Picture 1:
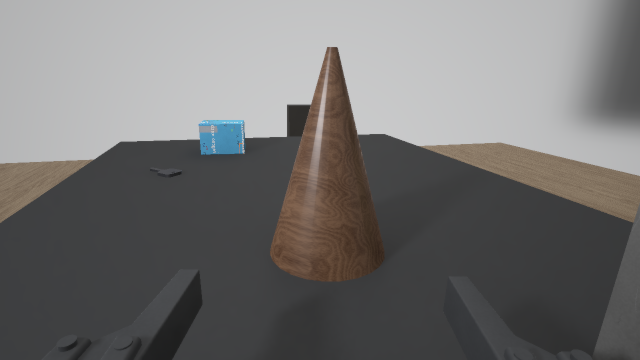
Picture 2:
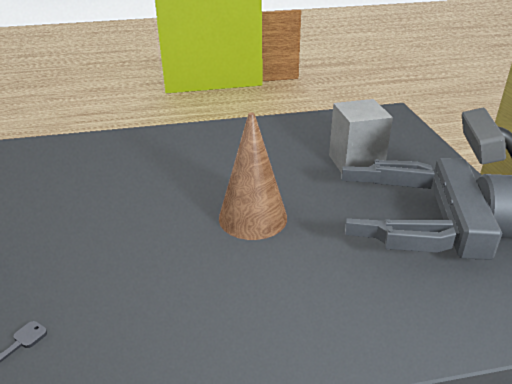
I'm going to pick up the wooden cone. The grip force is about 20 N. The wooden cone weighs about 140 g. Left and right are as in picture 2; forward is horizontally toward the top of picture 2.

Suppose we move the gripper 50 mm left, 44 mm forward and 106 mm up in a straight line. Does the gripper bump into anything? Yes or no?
No
